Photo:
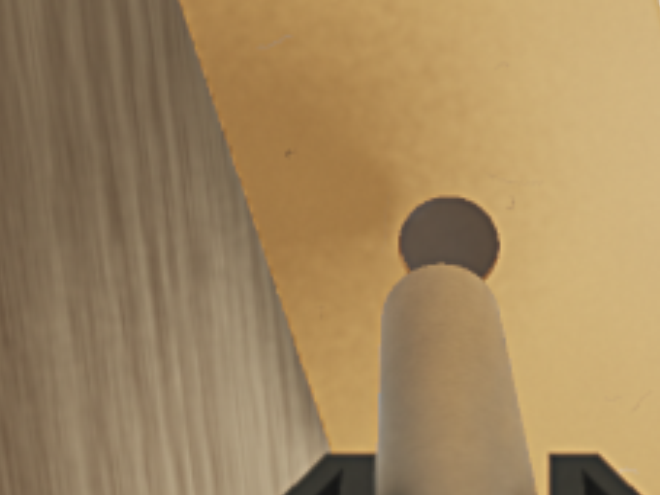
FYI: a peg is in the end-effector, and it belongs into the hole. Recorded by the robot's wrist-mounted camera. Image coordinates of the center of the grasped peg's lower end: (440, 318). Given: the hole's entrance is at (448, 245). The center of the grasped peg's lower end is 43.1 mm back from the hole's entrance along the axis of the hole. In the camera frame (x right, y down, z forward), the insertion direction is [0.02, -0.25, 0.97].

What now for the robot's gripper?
Swing the peg's back end 3° left, pivoting on its leading end. Shift the peg 0.8 mm down in the image. Then guide it straight in.
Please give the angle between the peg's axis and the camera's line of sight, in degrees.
16
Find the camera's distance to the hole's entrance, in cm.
26.3 cm
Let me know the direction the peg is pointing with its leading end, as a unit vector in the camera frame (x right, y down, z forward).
[-0.04, -0.26, 0.97]
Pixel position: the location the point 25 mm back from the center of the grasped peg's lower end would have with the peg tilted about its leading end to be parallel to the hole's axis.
(432, 379)
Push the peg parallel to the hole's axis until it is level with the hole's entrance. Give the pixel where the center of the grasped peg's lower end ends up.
(451, 240)
